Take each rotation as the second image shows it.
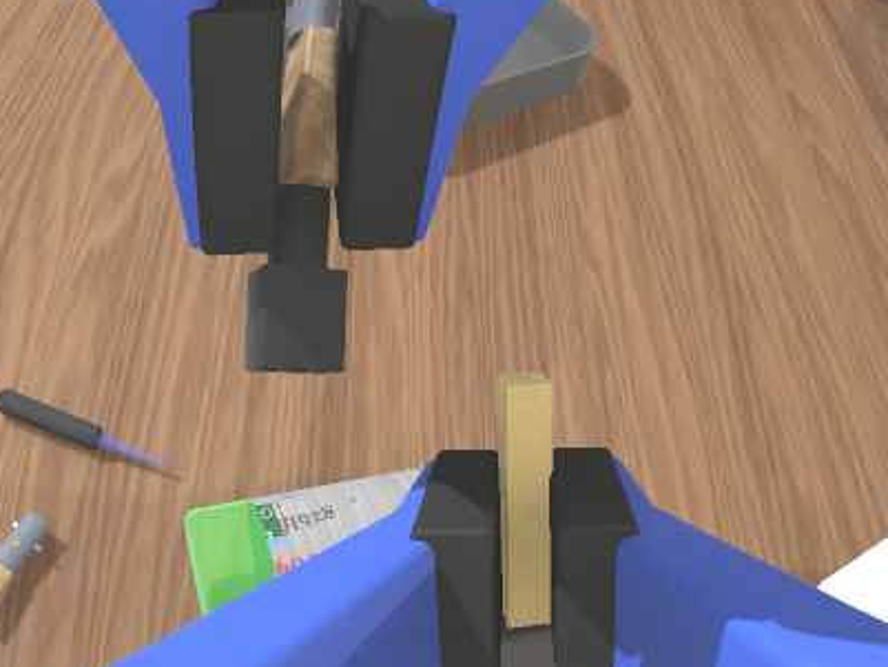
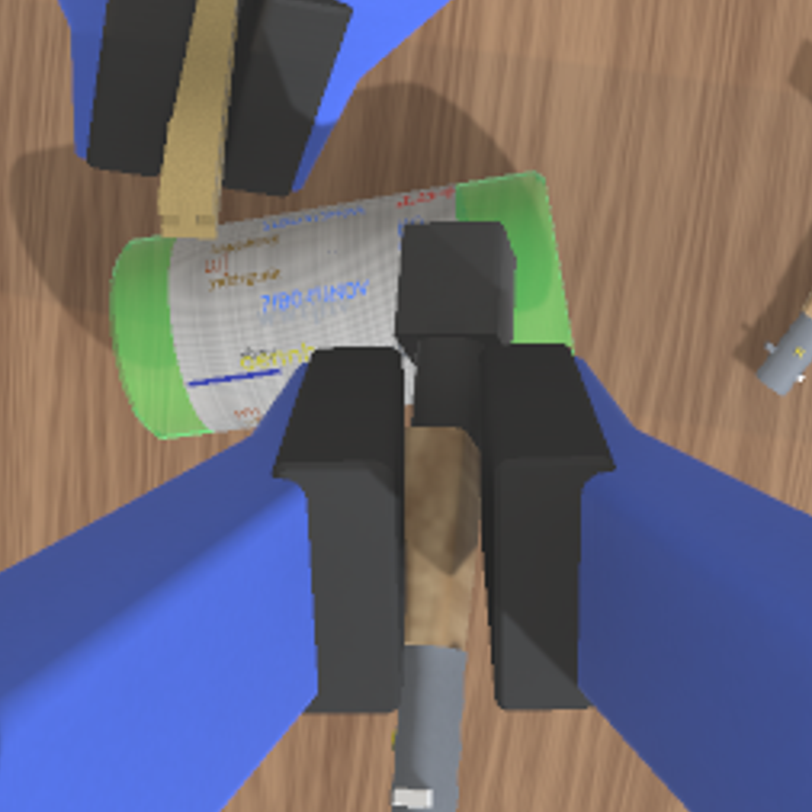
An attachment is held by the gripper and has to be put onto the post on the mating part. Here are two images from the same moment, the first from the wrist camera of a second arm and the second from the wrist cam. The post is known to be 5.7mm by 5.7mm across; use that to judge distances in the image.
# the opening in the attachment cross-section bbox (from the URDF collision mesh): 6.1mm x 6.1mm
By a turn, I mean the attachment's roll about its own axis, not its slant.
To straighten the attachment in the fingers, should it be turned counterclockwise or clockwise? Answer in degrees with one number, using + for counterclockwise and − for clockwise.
-11
